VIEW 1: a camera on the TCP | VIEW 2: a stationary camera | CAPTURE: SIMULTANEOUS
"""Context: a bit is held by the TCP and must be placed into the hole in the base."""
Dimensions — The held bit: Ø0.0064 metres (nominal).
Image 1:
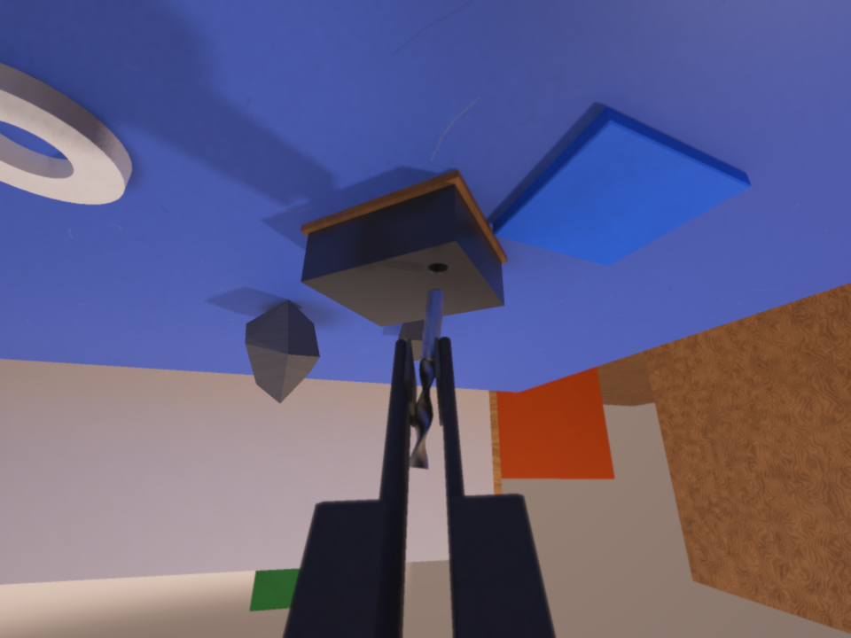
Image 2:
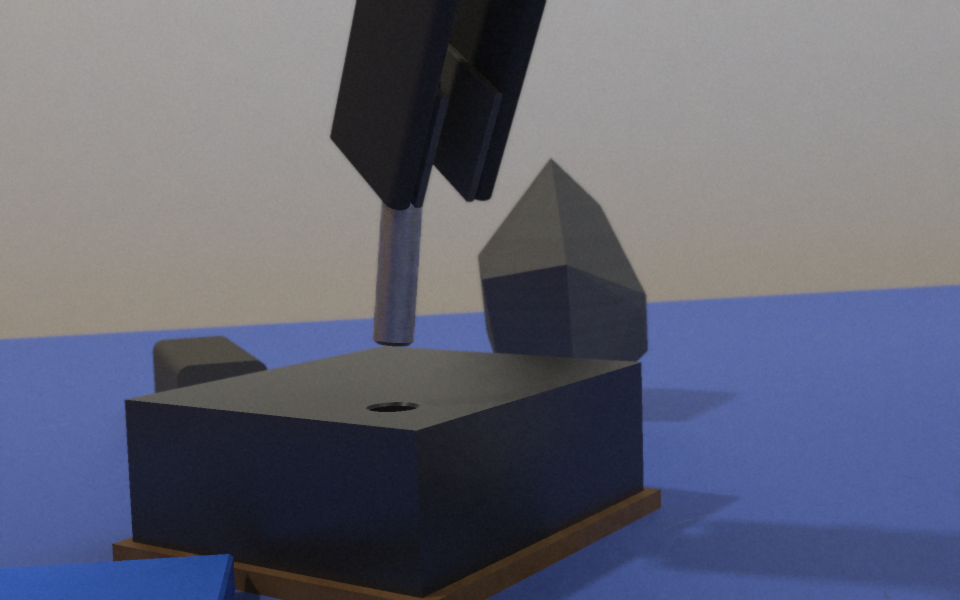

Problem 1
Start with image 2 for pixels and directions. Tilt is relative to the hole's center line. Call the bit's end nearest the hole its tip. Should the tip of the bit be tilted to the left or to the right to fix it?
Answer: The tip should be tilted to the right.

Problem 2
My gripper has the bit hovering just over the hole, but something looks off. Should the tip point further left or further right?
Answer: Further right.

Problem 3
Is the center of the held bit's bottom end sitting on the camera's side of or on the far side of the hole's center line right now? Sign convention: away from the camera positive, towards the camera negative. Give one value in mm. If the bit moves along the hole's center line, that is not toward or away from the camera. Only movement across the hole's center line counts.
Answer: 1

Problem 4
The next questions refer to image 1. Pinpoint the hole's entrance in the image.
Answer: (437, 268)

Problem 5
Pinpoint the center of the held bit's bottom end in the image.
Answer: (436, 292)

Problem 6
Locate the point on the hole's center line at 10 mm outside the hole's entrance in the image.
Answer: (437, 292)

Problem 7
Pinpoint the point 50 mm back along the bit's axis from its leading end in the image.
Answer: (422, 428)

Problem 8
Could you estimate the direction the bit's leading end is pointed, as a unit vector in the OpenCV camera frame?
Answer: [0.10, -0.91, 0.41]

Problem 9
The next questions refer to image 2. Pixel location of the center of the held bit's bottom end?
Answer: (392, 344)

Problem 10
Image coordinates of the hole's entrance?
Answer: (392, 406)

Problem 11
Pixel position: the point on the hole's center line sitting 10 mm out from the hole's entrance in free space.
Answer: (390, 343)

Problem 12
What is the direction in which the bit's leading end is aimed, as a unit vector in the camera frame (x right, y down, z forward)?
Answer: [-0.07, 0.99, 0.10]

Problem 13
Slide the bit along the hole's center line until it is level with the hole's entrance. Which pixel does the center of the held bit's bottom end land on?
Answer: (395, 405)

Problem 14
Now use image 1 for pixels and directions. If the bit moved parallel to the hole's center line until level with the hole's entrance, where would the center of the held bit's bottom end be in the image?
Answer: (436, 269)
